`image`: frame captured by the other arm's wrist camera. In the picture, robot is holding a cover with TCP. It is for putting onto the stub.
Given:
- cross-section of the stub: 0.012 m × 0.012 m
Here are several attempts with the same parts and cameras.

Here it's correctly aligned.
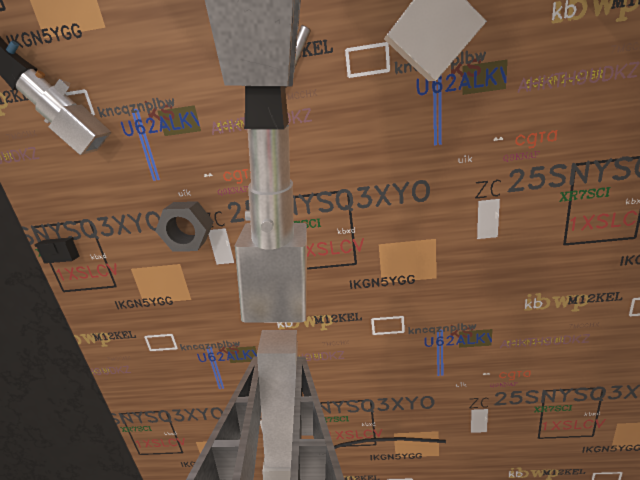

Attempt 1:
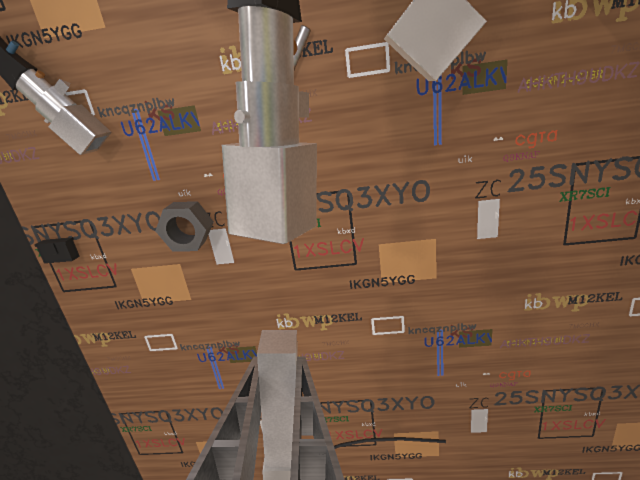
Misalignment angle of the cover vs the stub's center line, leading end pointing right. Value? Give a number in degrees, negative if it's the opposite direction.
-1
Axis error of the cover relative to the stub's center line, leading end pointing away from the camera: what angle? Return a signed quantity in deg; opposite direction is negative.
-3
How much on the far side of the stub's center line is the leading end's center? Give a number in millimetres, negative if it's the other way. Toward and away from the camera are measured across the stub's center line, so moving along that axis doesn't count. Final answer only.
0
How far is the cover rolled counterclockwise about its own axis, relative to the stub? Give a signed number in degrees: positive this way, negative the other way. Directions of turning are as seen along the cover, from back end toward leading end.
-27
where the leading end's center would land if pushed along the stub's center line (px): [278, 340]

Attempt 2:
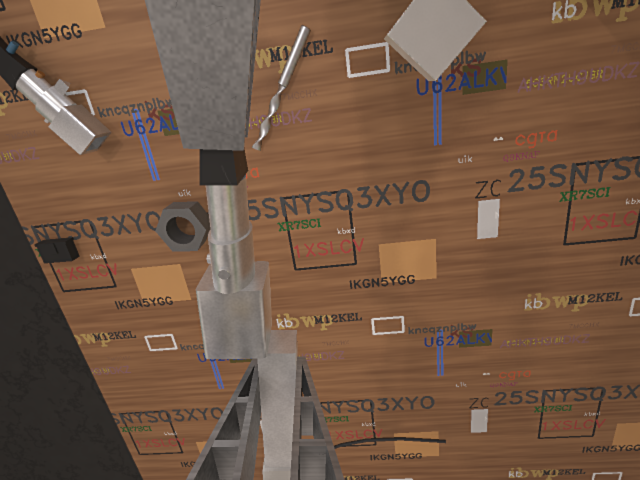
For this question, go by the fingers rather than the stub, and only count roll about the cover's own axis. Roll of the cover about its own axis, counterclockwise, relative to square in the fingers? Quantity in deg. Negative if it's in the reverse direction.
-6
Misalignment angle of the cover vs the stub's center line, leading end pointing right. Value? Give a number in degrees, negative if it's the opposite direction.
0
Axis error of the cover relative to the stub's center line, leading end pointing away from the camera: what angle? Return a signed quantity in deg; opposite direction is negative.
0
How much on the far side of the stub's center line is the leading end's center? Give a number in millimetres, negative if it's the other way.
+3
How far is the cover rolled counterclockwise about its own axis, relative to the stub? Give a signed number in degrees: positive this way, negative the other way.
+1
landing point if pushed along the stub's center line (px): [240, 340]

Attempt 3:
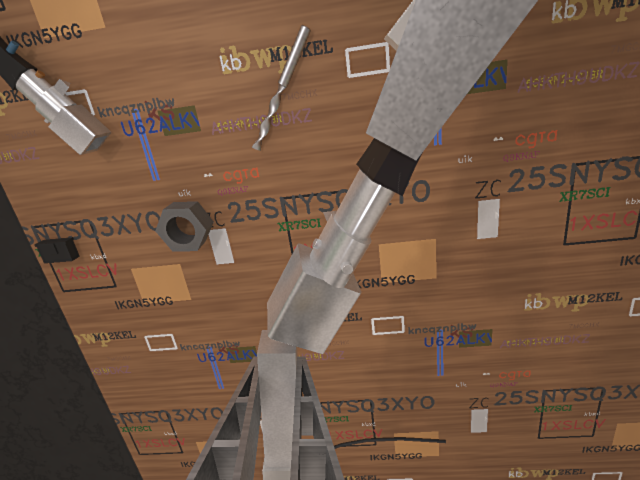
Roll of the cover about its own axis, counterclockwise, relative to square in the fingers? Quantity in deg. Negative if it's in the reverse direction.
+23
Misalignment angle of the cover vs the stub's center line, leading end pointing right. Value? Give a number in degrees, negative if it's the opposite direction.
-26
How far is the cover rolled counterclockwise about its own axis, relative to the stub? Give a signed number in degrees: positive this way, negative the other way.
+8
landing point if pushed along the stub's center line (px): [294, 340]
